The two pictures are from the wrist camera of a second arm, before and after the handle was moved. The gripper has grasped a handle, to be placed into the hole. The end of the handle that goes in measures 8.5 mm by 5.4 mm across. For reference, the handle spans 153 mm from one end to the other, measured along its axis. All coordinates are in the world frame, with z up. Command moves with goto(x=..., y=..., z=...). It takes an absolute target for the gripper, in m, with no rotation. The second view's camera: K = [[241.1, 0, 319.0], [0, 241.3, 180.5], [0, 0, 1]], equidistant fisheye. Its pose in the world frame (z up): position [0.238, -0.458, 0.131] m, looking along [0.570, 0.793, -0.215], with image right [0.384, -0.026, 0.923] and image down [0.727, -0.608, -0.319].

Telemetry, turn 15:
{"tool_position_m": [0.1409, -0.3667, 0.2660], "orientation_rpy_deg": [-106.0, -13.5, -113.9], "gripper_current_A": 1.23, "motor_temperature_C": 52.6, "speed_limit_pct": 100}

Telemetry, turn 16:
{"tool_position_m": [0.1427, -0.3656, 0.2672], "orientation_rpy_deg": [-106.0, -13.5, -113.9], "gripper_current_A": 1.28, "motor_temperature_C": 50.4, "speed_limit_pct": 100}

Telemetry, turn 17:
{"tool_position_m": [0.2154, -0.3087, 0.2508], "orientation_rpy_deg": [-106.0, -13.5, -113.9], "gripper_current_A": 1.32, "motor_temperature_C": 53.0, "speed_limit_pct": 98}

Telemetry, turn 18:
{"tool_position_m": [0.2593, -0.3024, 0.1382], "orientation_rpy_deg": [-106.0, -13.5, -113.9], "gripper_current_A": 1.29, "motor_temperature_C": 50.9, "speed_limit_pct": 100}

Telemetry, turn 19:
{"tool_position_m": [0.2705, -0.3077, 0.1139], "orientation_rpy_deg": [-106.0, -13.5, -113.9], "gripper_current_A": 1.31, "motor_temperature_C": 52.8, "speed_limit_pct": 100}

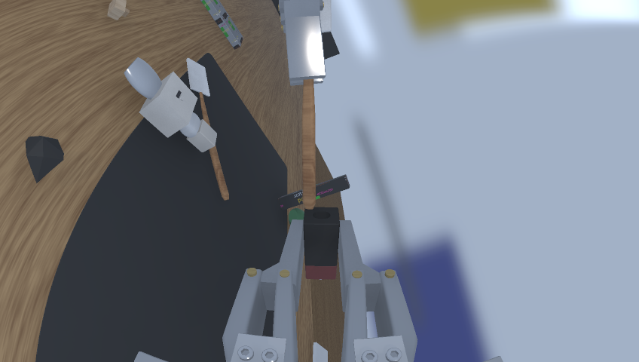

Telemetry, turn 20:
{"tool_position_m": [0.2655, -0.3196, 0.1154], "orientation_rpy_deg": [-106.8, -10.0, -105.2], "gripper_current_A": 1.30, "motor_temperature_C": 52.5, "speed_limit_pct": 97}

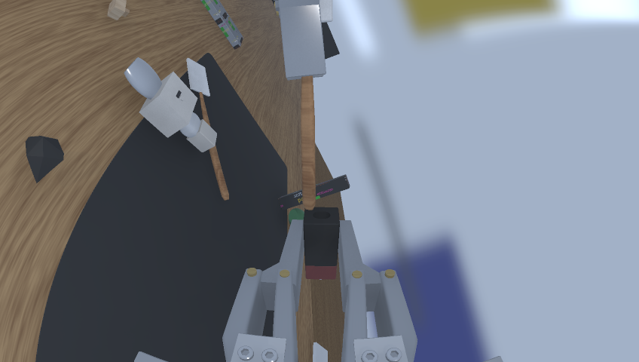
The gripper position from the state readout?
[0.2655, -0.3196, 0.1154]
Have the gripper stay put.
goto(x=0.2655, y=-0.3196, z=0.1154)
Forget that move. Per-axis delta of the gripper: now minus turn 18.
[0.0062, -0.0172, -0.0228]
